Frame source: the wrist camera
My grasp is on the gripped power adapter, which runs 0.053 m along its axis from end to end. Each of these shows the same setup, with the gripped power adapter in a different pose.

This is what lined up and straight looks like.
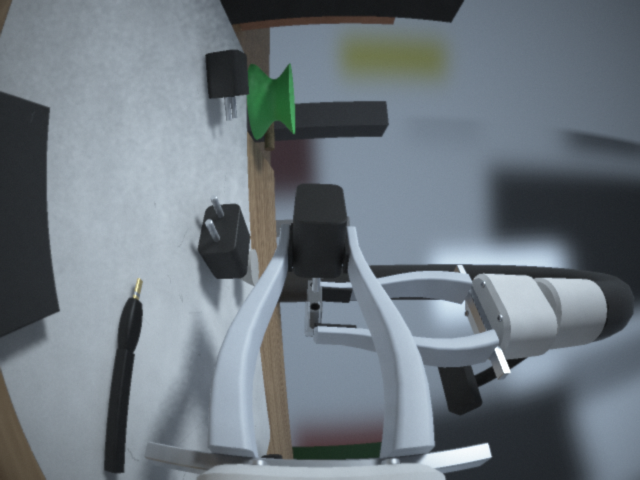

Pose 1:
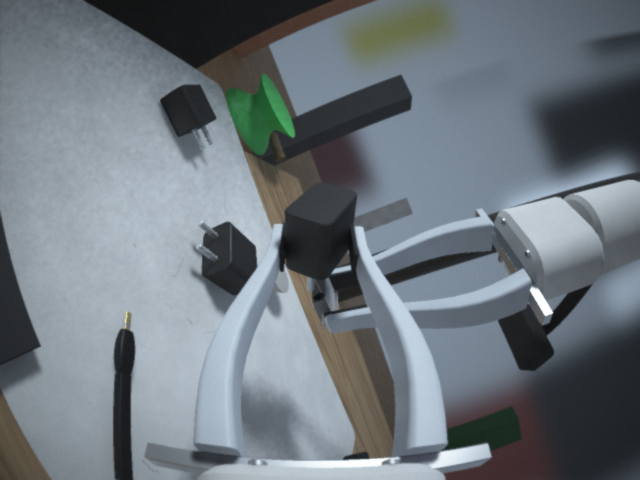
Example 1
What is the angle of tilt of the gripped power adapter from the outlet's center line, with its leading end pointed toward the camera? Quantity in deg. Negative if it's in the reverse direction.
-6.9
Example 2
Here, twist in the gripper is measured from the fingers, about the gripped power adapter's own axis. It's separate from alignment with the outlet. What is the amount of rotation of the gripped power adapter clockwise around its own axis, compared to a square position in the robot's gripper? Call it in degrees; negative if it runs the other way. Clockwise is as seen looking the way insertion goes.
27.1
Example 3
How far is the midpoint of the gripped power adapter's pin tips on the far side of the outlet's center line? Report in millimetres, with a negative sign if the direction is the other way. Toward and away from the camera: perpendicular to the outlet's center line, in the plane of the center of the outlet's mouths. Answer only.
-1.1
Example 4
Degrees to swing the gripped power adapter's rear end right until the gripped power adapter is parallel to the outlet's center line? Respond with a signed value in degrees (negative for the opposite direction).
-20.7
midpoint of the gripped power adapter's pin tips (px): (318, 279)
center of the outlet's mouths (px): (318, 285)
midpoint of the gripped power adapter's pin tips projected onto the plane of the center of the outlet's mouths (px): (321, 285)

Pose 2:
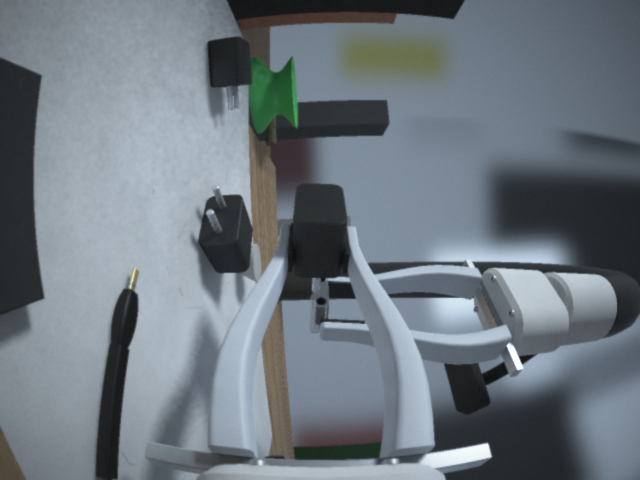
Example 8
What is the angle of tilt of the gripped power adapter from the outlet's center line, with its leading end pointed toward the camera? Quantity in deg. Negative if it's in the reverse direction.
-0.5
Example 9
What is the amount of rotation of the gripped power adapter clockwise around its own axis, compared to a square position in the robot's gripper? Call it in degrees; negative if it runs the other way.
0.0
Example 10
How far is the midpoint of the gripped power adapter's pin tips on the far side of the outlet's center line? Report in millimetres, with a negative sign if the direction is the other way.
4.4
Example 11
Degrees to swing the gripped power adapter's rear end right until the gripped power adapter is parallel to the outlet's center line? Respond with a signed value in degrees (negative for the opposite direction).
0.0
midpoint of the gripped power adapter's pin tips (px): (315, 278)
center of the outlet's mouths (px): (321, 289)
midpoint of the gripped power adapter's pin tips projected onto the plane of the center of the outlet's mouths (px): (315, 284)

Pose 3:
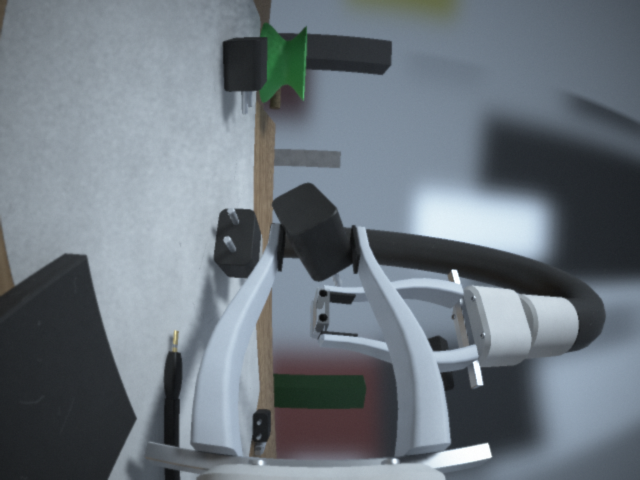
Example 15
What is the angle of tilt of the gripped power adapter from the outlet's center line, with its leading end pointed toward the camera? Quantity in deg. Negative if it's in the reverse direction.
1.0
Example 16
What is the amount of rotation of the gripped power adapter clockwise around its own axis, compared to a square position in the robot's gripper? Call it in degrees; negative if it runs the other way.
-23.6
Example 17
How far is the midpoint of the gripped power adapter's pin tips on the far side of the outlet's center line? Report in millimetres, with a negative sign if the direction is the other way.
2.1
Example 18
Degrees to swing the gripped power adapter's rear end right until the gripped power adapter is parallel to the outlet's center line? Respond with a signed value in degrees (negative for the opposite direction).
27.6
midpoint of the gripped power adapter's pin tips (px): (331, 274)
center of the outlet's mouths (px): (323, 305)
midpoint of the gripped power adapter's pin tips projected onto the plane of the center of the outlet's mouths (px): (323, 302)

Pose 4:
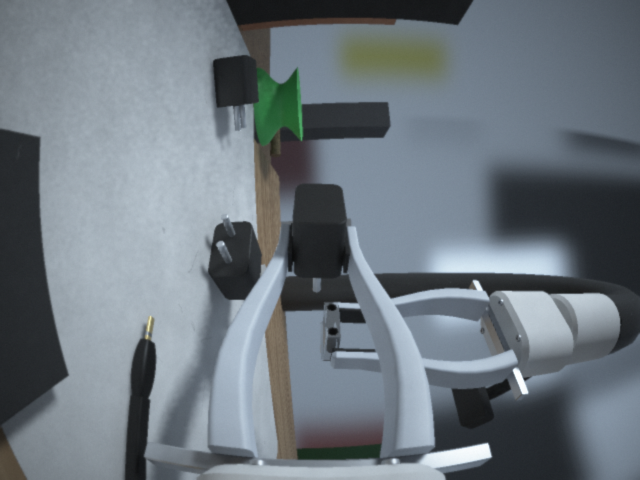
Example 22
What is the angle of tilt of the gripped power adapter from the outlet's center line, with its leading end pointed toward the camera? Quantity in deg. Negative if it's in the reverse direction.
-0.5
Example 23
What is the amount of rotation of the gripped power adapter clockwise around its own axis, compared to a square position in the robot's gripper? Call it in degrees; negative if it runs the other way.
-0.1
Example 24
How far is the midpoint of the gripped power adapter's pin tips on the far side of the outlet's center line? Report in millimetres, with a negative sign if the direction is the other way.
15.4
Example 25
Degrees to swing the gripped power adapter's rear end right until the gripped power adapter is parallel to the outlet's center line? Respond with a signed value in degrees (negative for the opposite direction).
0.7
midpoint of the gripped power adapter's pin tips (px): (316, 278)
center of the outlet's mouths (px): (332, 318)
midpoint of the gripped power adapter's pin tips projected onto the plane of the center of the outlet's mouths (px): (315, 298)

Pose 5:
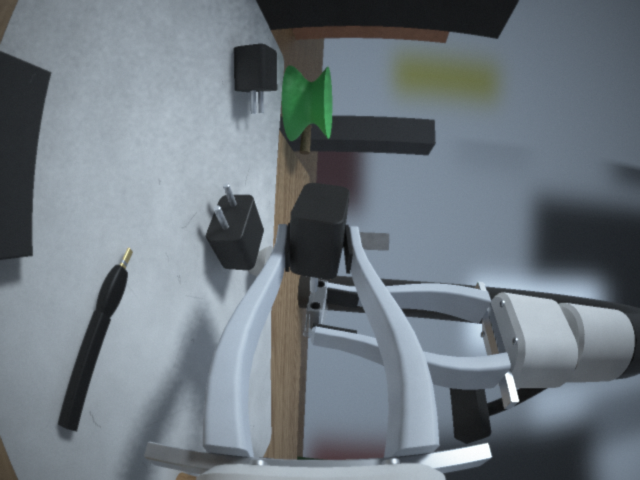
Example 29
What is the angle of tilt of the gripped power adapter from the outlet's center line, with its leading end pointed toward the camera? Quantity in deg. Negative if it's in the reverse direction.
-0.9
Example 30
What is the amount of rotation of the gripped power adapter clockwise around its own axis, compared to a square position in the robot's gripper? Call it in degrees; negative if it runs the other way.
10.6
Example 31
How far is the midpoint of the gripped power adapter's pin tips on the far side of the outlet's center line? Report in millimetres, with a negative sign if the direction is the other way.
4.9
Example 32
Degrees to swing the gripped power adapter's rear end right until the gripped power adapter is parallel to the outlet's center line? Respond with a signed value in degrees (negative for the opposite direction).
-0.5
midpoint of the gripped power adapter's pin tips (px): (316, 279)
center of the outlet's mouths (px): (317, 294)
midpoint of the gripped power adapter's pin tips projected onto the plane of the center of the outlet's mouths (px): (315, 288)

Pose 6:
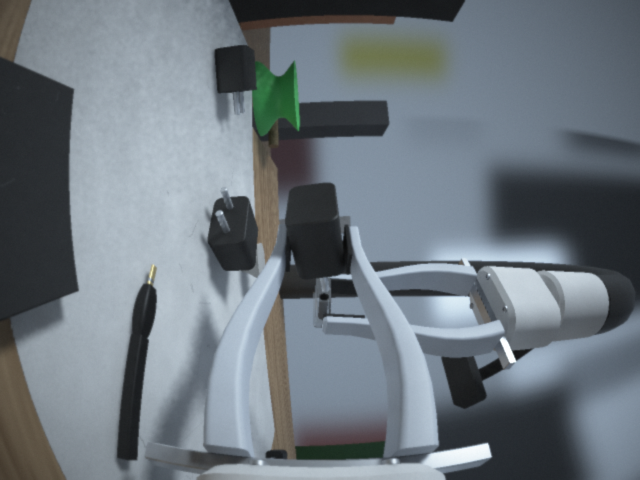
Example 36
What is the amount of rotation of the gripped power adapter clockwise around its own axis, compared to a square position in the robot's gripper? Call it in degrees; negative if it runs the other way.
0.0
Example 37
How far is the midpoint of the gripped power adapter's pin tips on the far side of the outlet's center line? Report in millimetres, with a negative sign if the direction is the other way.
-5.6
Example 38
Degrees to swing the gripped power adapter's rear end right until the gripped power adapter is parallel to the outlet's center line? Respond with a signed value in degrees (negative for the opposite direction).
10.8
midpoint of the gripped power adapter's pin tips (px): (325, 278)
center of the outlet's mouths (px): (323, 286)
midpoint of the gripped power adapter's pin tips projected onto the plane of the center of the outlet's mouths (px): (324, 292)

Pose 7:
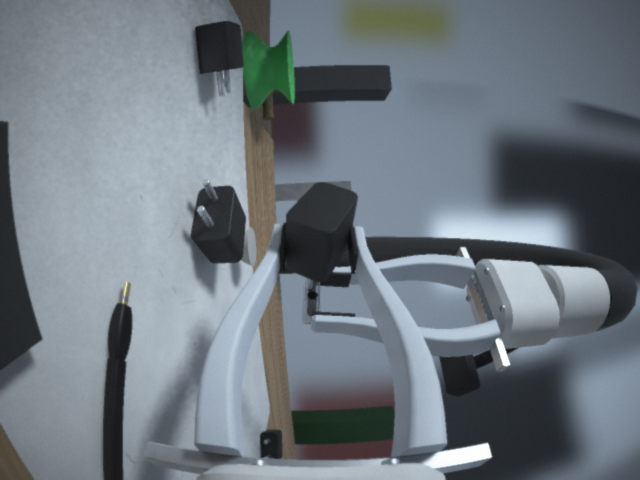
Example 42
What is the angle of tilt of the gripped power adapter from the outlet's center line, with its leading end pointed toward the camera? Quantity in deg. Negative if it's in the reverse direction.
1.2
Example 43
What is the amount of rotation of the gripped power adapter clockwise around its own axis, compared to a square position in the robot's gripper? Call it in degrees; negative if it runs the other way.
25.5
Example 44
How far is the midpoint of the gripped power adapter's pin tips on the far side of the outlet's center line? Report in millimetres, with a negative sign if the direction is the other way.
2.8
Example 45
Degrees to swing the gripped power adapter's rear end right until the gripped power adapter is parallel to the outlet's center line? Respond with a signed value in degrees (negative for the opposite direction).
-2.0
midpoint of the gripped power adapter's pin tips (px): (315, 276)
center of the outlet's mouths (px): (312, 282)
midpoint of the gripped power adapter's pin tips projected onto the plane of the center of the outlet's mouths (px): (315, 279)
